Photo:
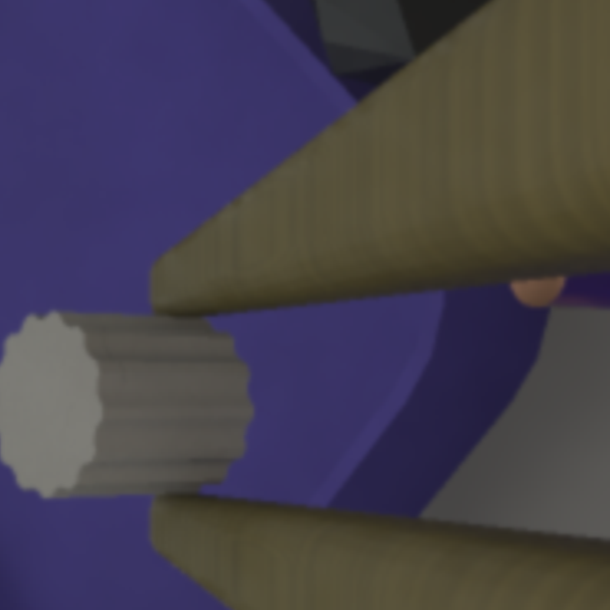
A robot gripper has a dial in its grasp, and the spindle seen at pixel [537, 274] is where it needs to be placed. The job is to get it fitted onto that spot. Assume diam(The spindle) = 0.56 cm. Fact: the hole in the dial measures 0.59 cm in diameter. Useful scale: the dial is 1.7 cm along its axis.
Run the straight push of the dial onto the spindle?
Not yet. Move the dial 12.7 mm toward the top of the picture and 24.8 mm nearer to the camera. Then push it straight on.
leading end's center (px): (191, 404)
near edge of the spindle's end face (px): (565, 274)
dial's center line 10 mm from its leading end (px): (109, 404)
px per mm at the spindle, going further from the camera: 9.7
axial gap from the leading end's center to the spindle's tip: 17.3 mm
